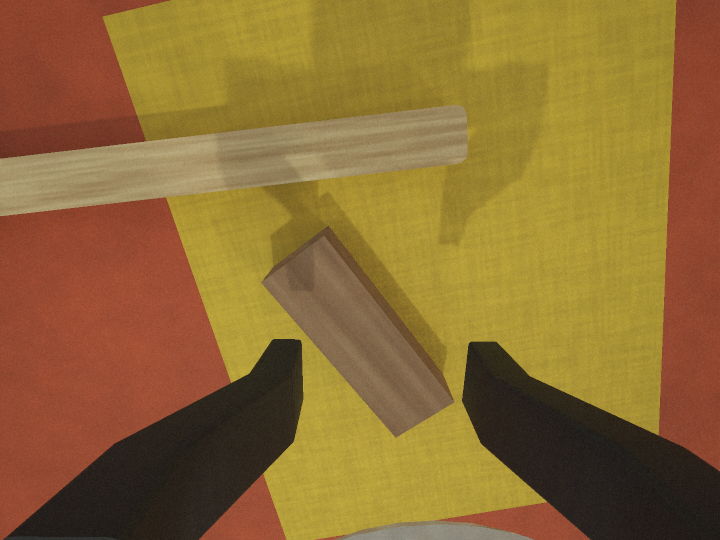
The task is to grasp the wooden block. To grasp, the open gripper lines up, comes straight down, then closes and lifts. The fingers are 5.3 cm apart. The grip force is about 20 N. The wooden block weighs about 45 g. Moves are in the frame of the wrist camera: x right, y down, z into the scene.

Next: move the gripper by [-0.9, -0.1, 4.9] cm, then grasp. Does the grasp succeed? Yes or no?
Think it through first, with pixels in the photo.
Open fingertips: [299, 340] and [414, 341]
Their height above the table: 1.5 cm
Way in: a finger hits the wooden block at [417, 354].
Answer: No

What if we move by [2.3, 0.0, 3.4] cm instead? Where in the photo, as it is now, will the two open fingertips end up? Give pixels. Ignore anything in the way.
[370, 349] and [497, 350]

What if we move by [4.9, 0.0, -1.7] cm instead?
[468, 388] and [657, 390]

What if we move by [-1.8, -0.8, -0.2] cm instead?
[246, 347] and [412, 349]

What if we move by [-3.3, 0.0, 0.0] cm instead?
[201, 371] and [364, 373]
